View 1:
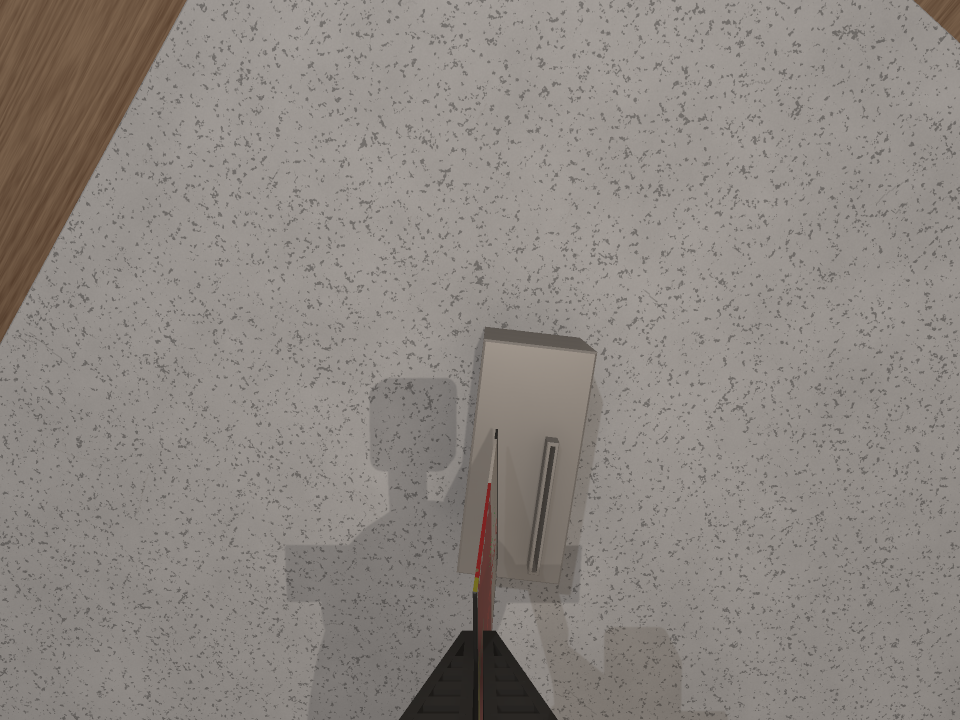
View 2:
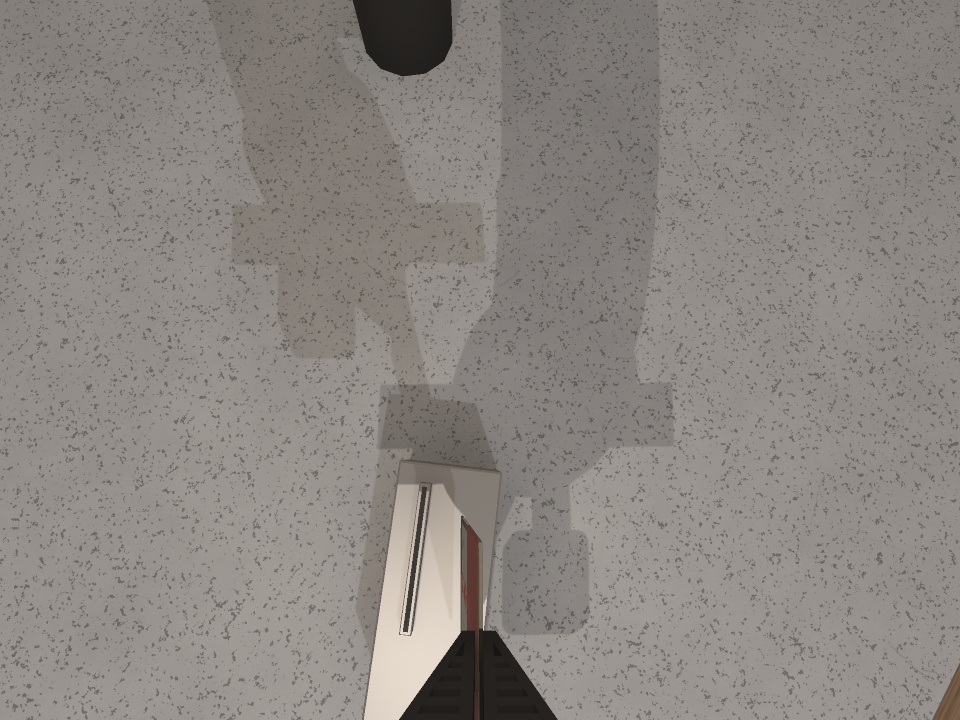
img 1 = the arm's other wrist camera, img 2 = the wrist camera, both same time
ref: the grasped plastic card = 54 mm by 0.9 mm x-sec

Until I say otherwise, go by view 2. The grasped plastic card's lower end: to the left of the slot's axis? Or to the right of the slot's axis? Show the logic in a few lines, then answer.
Tip at [461, 589], slot at [415, 557]
Gap along the axis ≈ 7.0 mm
Pushed straight in, it lands at [461, 584]
Its miss has a component of 47.0 px right
Scale that way ≈ 2.52 px/mm
Offset = 47.0 / 2.52 = 18.7 mm
So: right
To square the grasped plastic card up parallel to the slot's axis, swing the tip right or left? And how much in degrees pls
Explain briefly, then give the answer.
Tip at [461, 589]
50 mm back along its center line: [470, 628]
If it were straight, that would be at [459, 637]
The difference has a component of 11.1 px right
At about 3.55 px/mm, that's 11.1 / 3.55 = 3.1 mm
Its rear end leans asin(3.1 / 50) = 4° that way, so its tip points left
So: right, 4 degrees
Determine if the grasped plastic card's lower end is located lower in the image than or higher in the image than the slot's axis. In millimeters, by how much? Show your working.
Tip at [461, 589], slot at [415, 557]
Gap along the axis ≈ 7.0 mm
Pushed straight in, it lands at [461, 584]
Its miss has a component of 27.8 px toward the bottom of the picture
Scale that way ≈ 2.68 px/mm
Offset = 27.8 / 2.68 = 10.4 mm
So: lower, 10.4 mm
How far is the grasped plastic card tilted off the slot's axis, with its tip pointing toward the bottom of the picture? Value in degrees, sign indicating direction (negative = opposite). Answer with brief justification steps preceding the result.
Tip at [461, 589]
50 mm back along its center line: [470, 628]
If it were straight, that would be at [459, 637]
The difference has a component of 9.5 px toward the top of the picture
At about 3.86 px/mm, that's 9.5 / 3.86 = 2.5 mm
Its rear end leans asin(2.5 / 50) = 3° that way, so its tip points toward the bottom of the picture
So: 3
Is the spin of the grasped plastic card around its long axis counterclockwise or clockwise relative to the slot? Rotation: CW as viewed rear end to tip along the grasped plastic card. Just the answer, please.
counterclockwise
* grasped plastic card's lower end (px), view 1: [496, 494]
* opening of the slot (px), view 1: [543, 511]
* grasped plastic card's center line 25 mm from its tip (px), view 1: [493, 533]
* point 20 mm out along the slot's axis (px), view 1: [549, 538]
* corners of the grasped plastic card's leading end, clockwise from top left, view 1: [495, 432], [498, 432], [497, 553], [495, 553]
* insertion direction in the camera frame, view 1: [0.02, -0.19, 0.98]
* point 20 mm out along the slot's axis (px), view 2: [409, 568]
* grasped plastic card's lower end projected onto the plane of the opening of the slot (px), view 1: [496, 486]
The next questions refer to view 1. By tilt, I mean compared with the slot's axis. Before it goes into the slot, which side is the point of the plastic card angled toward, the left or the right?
It's angled toward the right.
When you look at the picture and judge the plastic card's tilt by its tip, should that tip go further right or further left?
The tip should go further left.
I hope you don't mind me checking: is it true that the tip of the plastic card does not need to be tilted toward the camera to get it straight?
Yes
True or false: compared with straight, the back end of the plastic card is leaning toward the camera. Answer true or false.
false
